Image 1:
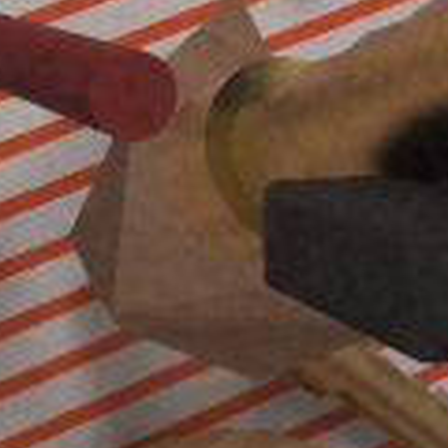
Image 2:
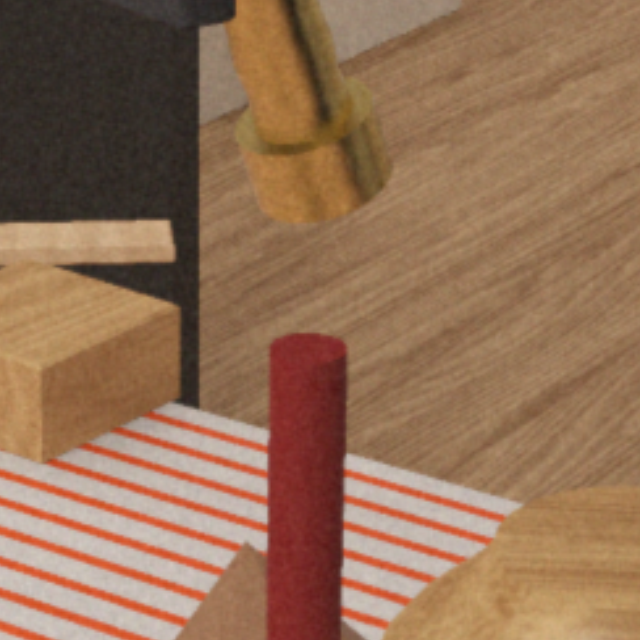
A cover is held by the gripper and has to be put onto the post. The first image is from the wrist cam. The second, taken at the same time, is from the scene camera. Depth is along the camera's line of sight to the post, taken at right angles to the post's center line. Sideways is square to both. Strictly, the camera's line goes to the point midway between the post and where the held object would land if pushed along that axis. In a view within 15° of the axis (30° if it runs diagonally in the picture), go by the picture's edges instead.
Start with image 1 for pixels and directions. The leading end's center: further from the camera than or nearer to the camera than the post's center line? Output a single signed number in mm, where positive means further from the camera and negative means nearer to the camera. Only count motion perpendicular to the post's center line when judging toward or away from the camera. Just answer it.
4
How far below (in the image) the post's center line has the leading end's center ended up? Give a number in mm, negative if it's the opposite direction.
3
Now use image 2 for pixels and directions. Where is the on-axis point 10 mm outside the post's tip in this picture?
(310, 266)
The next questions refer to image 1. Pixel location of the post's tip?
(133, 95)
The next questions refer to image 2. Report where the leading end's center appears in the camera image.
(325, 183)
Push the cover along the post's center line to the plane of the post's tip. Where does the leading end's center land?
(322, 330)
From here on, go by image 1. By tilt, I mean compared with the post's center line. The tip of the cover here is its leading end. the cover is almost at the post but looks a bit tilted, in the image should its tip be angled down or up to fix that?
its tip should be angled up.
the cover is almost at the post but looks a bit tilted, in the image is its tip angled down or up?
its tip is angled down.
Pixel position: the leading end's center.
(247, 173)
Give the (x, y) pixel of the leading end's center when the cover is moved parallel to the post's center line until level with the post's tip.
(163, 140)
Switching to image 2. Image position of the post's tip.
(308, 347)
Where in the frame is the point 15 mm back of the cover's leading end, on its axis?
(290, 73)
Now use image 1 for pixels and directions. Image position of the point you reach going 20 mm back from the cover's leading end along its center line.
(362, 124)
